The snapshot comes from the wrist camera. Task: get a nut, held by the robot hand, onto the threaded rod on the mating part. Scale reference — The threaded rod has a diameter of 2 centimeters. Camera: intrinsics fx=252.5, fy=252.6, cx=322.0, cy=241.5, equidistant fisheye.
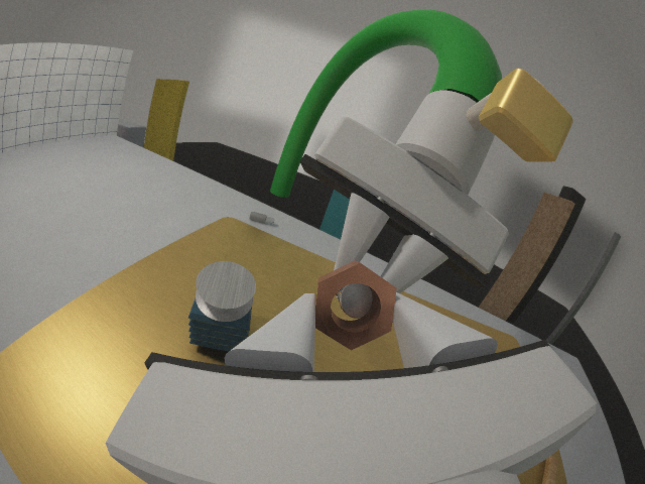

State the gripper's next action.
Swing the nut's tail end 4° toward the top of the picture, pivoting on its leading end. Shift the nut 4.4 mm to the right. Then slide it straight on.
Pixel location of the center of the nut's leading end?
(351,299)
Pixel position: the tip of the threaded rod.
(359,299)
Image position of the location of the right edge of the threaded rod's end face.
(378,299)
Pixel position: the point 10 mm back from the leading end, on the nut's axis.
(353,304)
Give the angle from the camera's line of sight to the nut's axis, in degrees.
14
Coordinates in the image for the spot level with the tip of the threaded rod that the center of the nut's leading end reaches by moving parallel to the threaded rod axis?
(350,299)
